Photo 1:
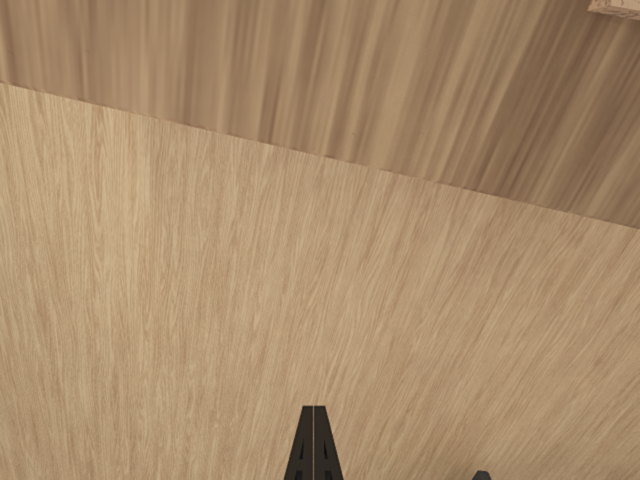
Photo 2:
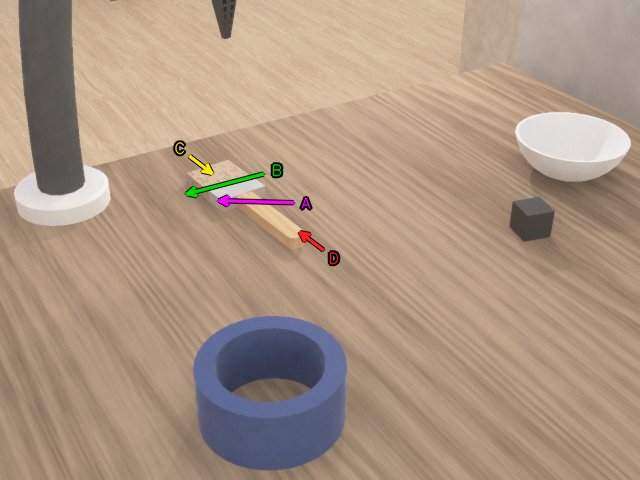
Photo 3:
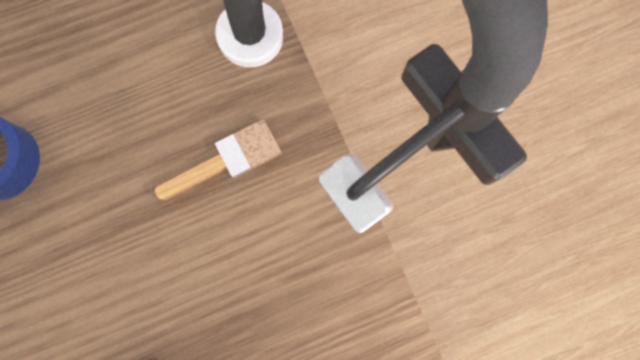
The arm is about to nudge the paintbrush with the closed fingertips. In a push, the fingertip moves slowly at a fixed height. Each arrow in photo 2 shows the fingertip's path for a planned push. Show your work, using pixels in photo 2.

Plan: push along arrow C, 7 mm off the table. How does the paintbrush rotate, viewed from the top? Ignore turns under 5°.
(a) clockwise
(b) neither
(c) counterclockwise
Center of mass: [241, 197]
Path: [190, 156] to [211, 172]
The line of the push goes through the center of mass.
That leaves almost no lever to turn it.
Answer: b
